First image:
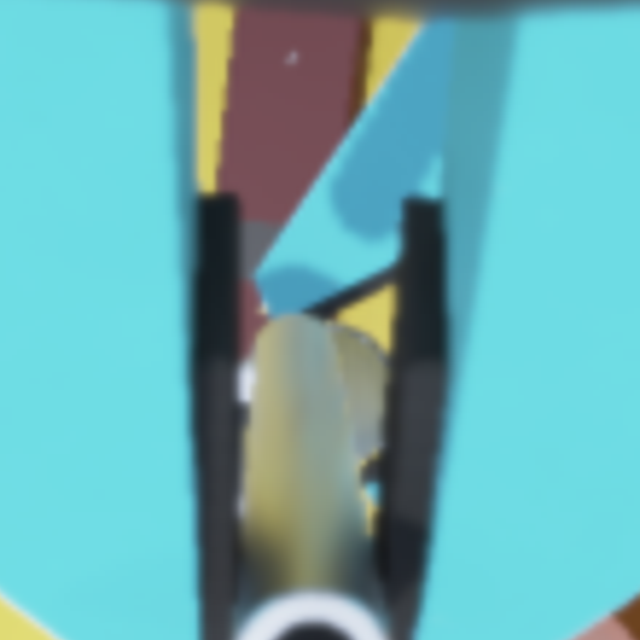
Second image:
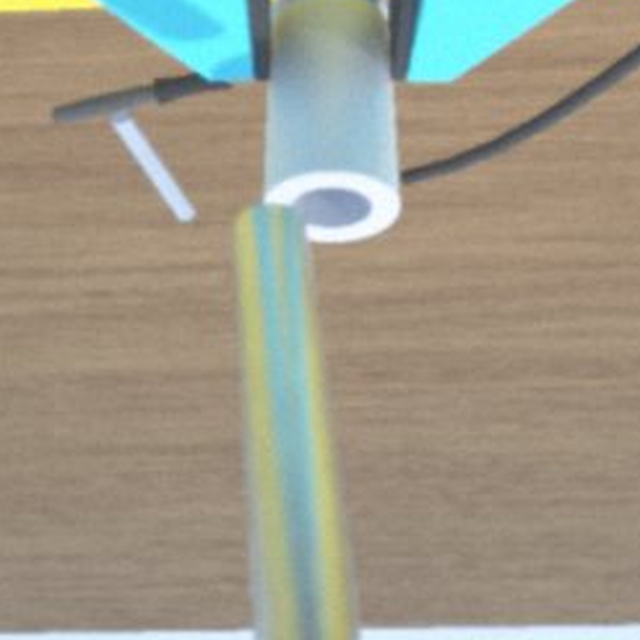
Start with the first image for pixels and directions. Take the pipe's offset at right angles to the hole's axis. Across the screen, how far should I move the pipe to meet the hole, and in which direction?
6 mm to the left

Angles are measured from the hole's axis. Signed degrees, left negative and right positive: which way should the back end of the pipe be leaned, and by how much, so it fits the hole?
-14.8°

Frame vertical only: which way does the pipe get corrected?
Toward the bottom
